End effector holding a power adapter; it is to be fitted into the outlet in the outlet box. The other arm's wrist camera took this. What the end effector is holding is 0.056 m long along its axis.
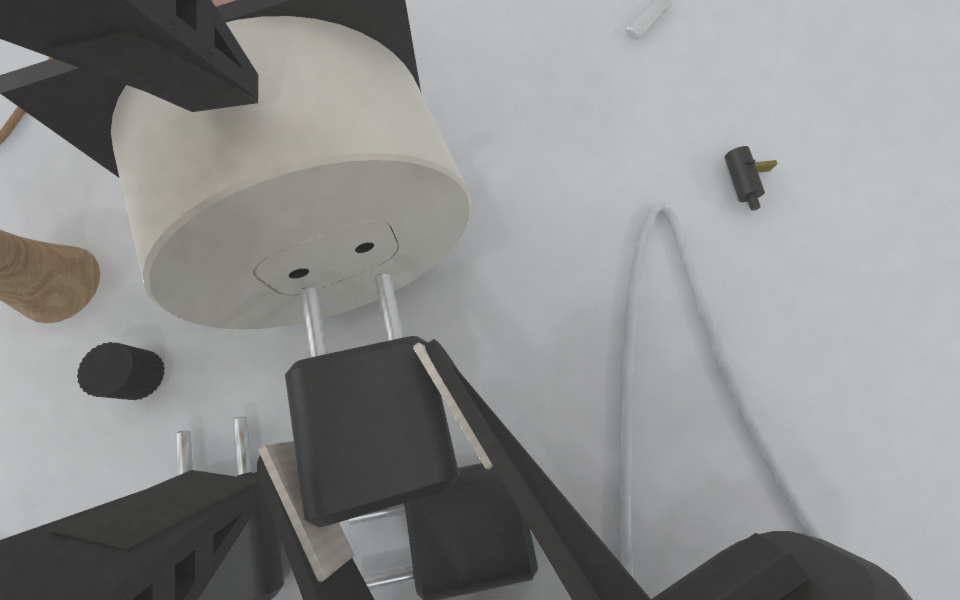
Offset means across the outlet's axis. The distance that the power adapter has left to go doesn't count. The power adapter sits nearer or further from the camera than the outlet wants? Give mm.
Nearer, 4 mm.
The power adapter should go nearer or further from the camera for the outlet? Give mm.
Further, 4 mm.
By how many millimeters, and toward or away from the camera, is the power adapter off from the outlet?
4 mm toward the camera.
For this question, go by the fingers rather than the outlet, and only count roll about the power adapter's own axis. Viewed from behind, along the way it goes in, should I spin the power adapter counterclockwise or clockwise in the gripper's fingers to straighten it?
counterclockwise
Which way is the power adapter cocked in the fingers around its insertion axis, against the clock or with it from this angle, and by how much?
With the clock, 16.9°
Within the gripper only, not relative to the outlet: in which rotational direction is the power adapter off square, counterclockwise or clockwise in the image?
Clockwise
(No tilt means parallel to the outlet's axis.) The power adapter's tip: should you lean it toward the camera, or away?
away
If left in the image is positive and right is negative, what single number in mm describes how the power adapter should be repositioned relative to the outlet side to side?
+1 mm
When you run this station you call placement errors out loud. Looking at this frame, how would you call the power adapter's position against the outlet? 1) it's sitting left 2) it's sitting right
2
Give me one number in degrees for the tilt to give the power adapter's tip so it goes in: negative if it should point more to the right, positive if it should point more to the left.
+8.8°
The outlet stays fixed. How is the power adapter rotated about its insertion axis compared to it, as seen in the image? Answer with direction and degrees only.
clockwise 8.7 degrees
